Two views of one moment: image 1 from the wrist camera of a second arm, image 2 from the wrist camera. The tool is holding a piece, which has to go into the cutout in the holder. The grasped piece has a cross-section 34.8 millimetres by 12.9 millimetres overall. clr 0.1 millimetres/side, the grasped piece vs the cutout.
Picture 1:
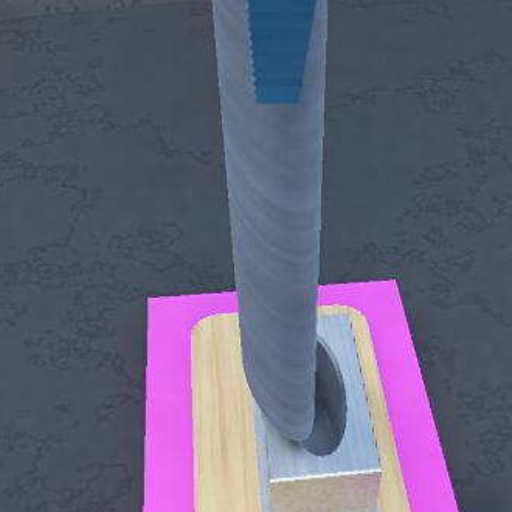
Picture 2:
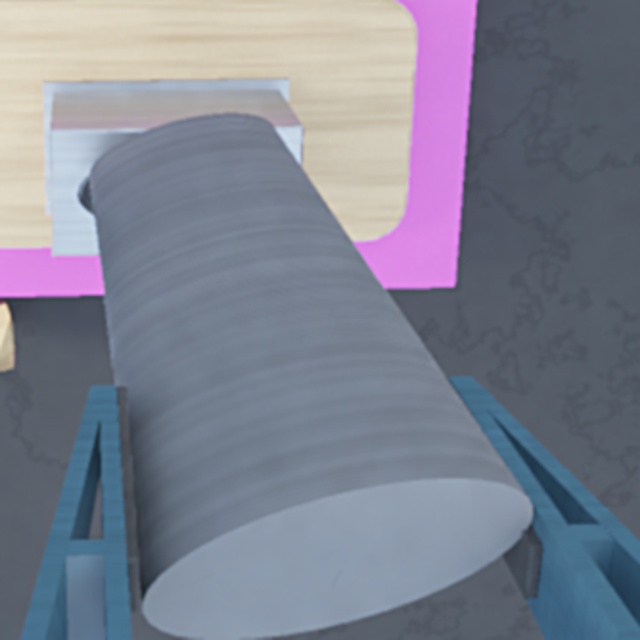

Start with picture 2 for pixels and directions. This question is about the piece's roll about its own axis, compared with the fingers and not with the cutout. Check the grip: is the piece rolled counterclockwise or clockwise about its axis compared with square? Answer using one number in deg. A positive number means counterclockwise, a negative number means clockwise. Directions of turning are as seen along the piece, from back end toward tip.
14
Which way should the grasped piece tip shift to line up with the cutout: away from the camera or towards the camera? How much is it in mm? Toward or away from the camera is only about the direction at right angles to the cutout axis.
8 mm away
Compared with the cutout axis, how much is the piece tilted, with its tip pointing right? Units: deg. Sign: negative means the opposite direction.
-2
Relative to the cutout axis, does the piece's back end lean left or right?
Right
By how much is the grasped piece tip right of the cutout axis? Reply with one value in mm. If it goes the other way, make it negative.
3
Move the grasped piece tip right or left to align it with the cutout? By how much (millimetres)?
3 mm left
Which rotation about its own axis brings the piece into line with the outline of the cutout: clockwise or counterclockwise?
Clockwise
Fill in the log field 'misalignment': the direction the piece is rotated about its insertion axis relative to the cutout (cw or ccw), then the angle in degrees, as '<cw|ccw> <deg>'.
ccw 14
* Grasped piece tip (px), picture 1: (276,382)
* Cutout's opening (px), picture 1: (313,389)
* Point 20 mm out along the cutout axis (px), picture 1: (315,333)
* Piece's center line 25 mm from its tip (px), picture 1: (274,305)
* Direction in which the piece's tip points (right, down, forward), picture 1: [-0.02, 0.66, 0.75]
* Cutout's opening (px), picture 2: (176,192)
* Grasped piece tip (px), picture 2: (182,153)
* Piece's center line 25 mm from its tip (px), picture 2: (202,205)
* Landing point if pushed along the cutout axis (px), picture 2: (180,148)
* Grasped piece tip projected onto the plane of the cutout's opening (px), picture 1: (276,389)
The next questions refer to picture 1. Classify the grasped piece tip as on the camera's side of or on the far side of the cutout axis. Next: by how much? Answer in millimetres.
0 mm
